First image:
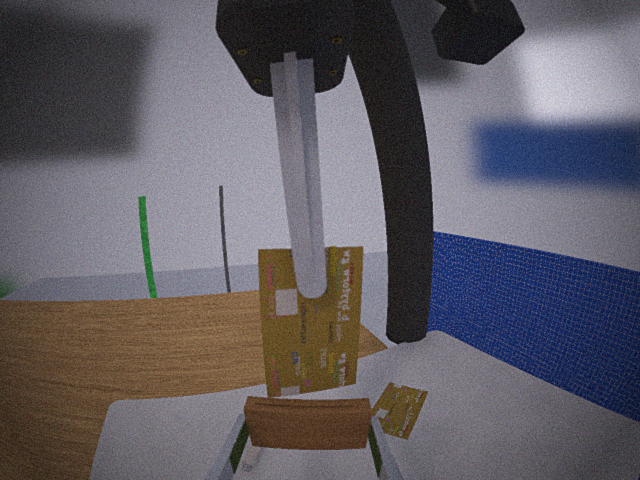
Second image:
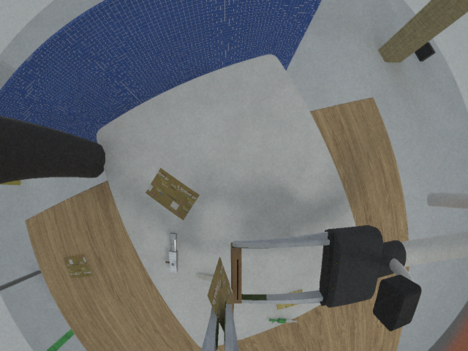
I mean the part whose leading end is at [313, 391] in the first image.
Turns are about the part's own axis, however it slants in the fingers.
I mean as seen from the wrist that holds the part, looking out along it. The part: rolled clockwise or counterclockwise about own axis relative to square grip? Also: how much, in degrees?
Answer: 17 deg counterclockwise
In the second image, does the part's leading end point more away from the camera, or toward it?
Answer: Away
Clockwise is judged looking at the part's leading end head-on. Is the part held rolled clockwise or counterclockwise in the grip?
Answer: Clockwise
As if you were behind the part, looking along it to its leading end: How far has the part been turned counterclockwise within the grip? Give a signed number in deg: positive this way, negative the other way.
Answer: 17
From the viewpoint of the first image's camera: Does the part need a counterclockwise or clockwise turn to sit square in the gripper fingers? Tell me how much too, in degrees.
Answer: 17 deg clockwise
